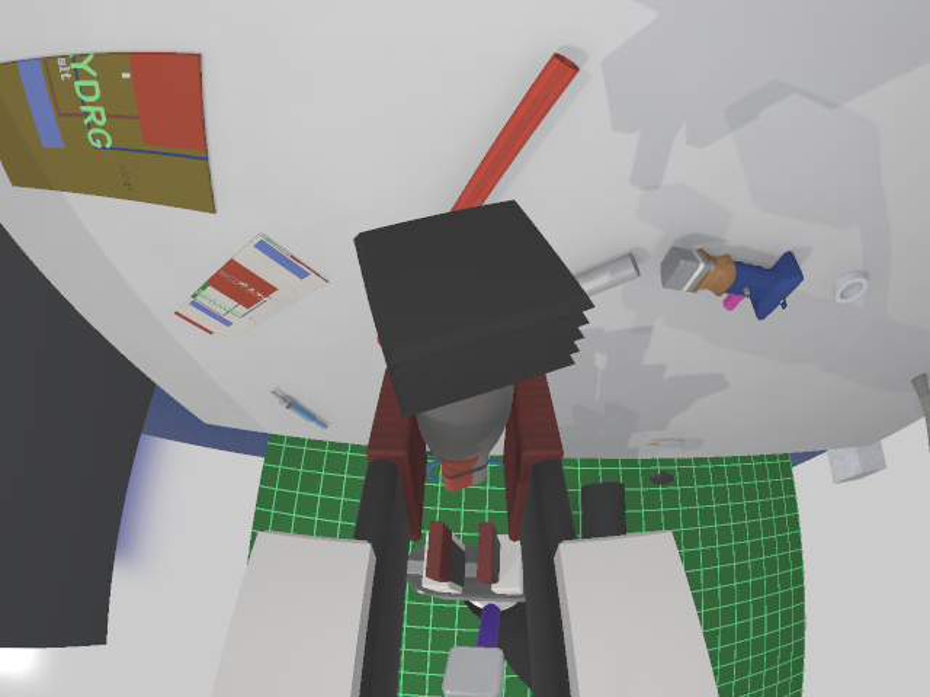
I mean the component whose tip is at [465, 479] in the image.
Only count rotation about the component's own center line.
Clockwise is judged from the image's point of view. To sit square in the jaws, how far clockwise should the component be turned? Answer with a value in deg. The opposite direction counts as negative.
20
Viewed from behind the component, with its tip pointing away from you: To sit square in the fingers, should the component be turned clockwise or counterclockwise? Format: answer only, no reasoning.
clockwise
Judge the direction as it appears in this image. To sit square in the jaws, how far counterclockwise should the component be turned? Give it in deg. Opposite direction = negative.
-20
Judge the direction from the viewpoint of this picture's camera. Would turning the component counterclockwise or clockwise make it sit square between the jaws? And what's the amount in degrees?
clockwise, 20°
